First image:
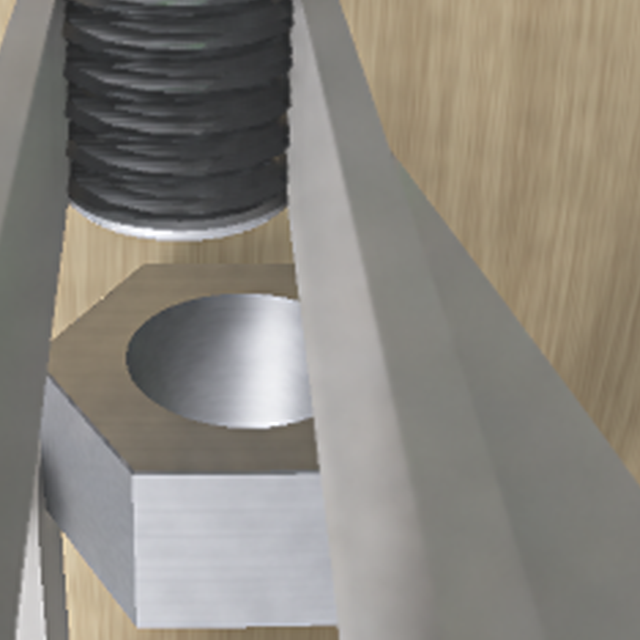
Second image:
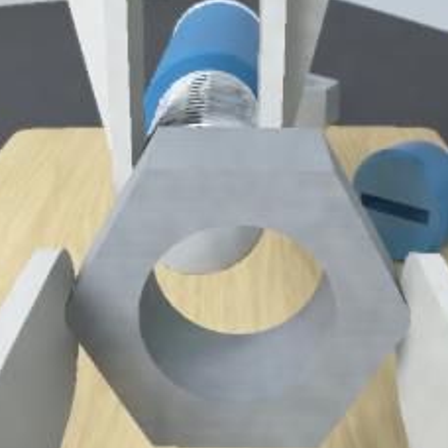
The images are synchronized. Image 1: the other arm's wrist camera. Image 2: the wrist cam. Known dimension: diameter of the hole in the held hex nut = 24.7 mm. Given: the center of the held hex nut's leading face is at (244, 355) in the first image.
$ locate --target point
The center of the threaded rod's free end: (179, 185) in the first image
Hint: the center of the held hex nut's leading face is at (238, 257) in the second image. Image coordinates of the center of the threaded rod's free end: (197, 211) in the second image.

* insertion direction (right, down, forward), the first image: [0.00, -0.93, -0.37]
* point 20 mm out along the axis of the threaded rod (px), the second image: (190, 257)
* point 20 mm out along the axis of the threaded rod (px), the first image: (179, 357)
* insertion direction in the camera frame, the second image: [0.01, -0.44, 0.90]
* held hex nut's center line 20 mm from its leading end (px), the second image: (237, 317)
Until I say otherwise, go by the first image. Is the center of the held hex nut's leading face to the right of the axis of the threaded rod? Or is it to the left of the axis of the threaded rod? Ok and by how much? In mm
right, 6.8 mm
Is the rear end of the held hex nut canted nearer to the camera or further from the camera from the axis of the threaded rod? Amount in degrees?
0°
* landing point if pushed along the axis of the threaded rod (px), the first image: (249, 185)
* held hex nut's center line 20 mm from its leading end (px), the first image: (240, 502)
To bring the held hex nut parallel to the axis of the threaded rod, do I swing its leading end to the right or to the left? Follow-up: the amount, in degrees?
0°
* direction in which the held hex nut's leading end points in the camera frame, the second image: [0.01, -0.44, 0.90]
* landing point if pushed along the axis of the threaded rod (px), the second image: (238, 211)
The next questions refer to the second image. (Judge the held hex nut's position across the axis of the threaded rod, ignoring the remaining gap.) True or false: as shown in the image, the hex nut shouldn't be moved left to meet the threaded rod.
False
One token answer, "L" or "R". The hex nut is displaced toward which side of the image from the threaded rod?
R
